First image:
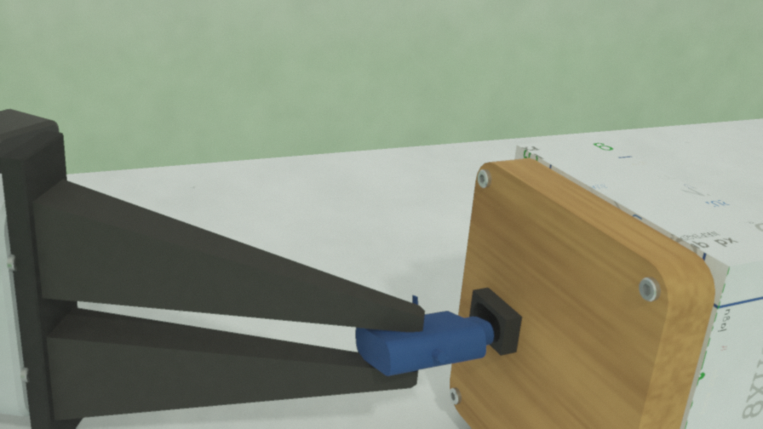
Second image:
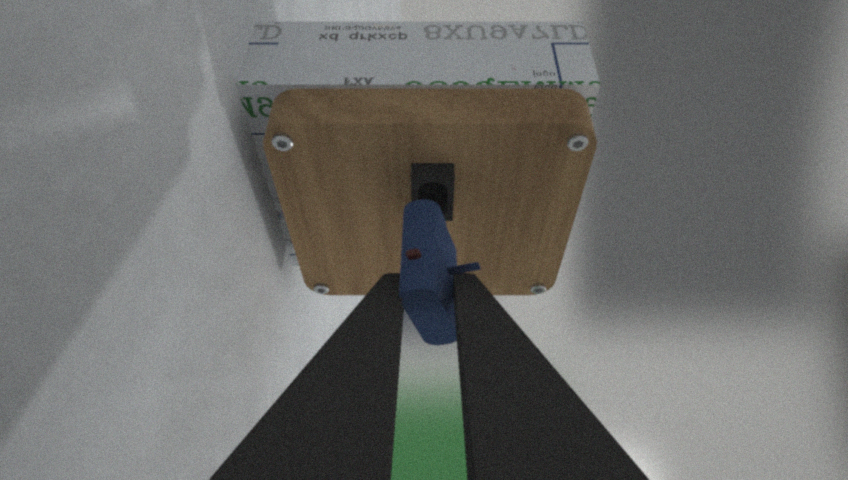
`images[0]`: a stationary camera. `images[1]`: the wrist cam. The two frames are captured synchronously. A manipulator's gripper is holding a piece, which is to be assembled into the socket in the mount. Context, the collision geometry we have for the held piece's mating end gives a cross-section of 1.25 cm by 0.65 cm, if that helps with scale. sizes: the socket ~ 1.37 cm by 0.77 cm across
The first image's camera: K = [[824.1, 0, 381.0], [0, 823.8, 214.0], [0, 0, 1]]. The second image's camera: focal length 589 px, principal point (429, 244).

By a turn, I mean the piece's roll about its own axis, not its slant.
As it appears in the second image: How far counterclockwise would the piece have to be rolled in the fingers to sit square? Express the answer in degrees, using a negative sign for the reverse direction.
-17.3
